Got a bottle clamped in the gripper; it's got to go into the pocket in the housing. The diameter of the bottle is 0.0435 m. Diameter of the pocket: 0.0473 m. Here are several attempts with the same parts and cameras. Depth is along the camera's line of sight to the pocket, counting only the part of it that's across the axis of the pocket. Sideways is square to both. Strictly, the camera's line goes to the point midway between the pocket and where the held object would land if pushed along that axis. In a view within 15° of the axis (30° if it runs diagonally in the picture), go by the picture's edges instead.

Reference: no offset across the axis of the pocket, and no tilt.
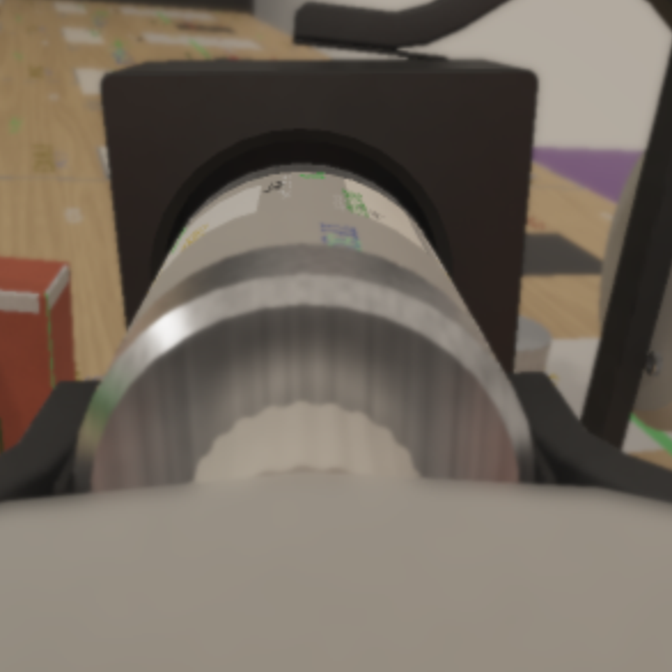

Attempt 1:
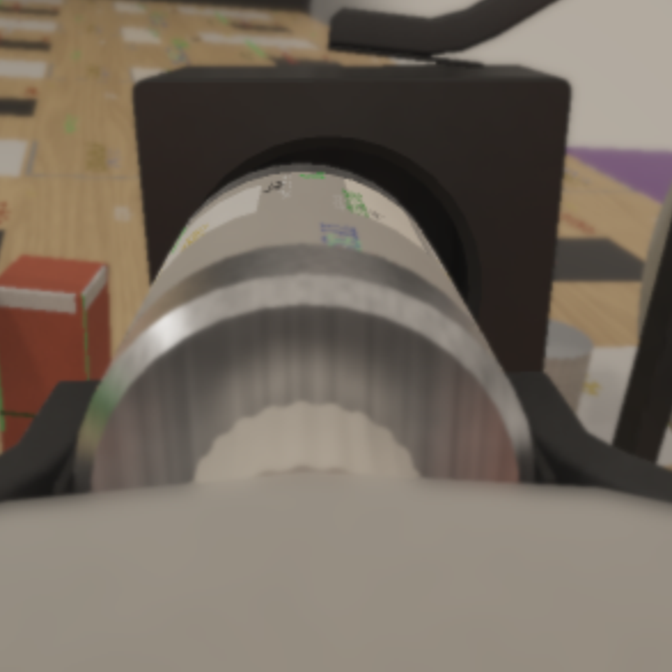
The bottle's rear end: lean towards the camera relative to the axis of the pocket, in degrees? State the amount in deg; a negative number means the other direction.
1
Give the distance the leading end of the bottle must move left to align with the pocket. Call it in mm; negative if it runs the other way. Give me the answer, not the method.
-4

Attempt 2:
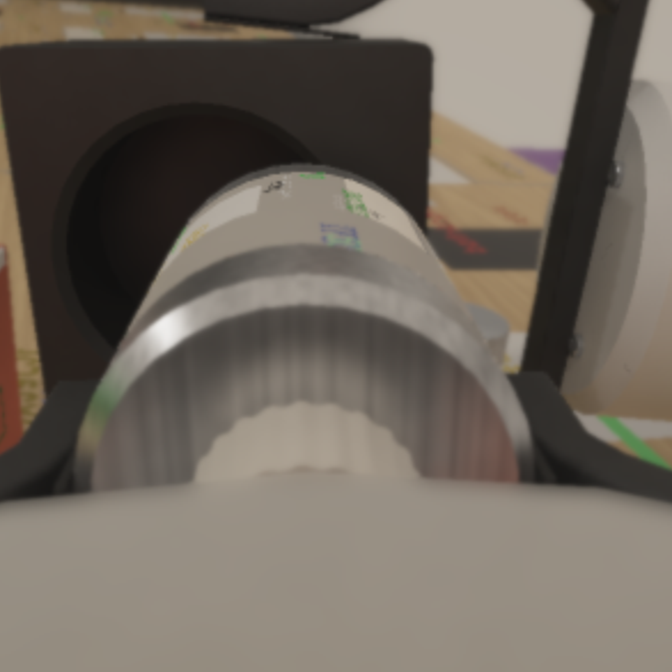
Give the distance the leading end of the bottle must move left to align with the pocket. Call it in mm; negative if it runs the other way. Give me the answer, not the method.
17

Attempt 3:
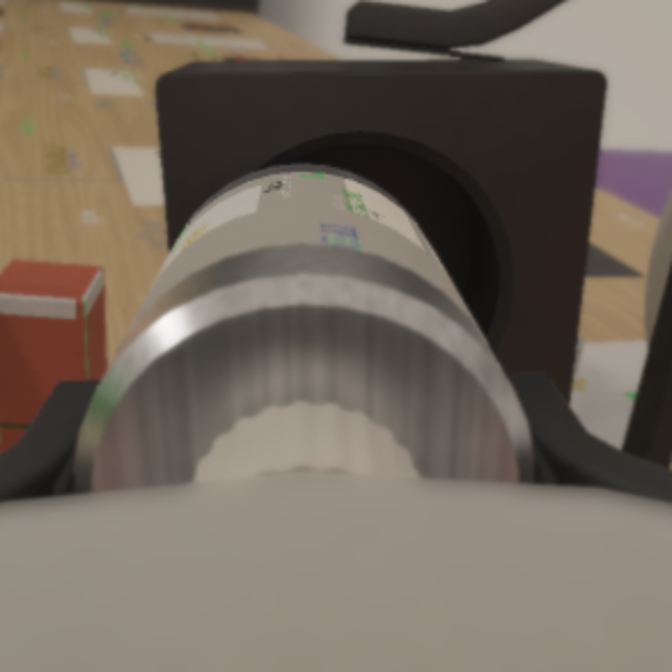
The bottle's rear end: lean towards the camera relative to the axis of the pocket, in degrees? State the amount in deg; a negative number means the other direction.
0
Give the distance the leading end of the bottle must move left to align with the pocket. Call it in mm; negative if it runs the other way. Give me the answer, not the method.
-9

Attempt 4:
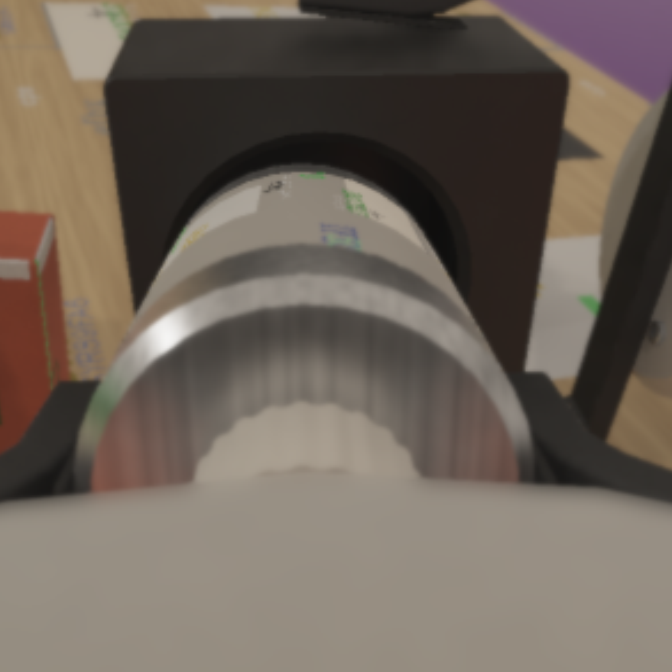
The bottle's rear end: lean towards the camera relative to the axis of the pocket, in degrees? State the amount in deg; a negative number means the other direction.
11
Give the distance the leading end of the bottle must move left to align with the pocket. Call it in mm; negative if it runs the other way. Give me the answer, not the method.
-3

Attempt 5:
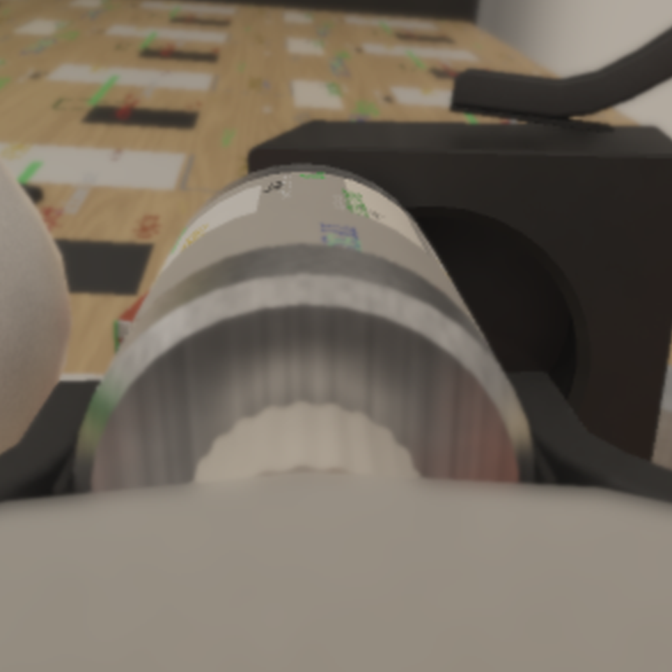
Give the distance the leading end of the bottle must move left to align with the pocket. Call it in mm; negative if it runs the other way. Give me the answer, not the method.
-23
